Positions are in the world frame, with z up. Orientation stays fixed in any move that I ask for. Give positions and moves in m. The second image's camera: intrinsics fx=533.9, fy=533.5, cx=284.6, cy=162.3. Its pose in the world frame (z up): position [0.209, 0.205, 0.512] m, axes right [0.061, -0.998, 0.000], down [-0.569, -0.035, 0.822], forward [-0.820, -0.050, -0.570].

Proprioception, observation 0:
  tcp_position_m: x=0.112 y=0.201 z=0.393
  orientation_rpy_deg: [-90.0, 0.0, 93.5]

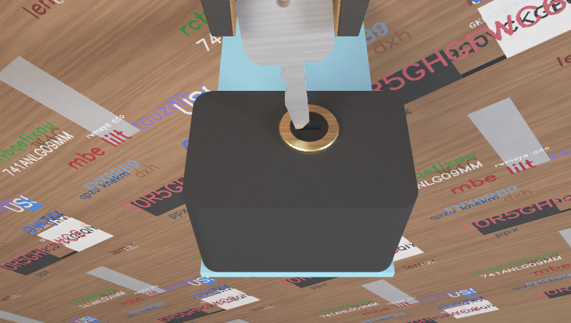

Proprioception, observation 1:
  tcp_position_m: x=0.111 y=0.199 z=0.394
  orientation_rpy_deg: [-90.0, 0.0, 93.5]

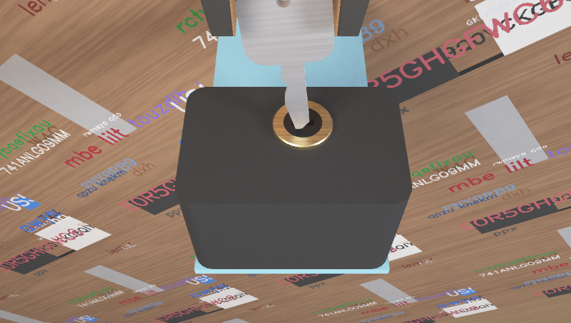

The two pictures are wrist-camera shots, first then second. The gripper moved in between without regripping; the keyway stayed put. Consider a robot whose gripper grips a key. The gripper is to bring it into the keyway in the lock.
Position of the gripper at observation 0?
x=0.112 y=0.201 z=0.393
